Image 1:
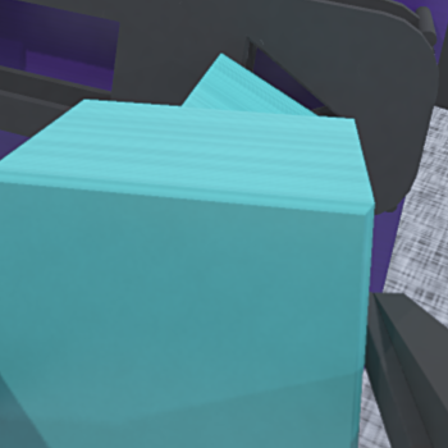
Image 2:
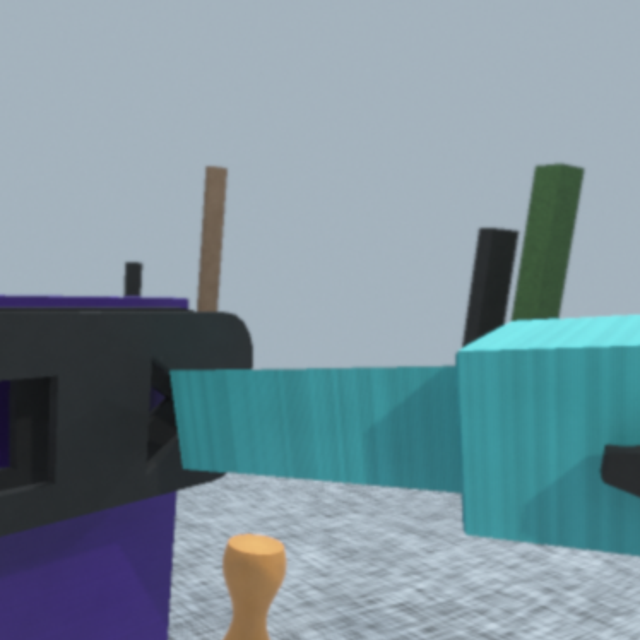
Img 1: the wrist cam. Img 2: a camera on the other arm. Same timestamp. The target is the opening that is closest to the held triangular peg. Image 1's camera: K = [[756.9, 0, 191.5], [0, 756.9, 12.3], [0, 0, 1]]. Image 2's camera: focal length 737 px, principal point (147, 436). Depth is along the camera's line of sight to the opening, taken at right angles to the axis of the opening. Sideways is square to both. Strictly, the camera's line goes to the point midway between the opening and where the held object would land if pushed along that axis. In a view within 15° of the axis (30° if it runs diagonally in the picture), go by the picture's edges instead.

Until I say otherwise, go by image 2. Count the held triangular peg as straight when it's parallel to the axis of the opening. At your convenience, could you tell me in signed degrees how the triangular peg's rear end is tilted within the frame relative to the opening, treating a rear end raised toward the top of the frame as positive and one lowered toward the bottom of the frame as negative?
+8.8°

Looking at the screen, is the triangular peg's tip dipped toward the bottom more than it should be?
Yes

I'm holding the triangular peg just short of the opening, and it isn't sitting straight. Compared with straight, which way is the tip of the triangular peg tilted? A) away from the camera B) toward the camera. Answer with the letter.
B

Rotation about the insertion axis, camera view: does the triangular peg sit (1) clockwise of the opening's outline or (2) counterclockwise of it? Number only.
2

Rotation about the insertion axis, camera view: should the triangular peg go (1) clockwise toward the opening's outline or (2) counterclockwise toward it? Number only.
1

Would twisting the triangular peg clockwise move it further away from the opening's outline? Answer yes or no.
No

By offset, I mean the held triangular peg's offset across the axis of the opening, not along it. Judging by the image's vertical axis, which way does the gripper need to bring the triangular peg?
Down

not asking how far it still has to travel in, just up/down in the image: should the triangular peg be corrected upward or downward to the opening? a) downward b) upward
a

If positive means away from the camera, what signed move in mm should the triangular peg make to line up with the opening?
+5.5 mm
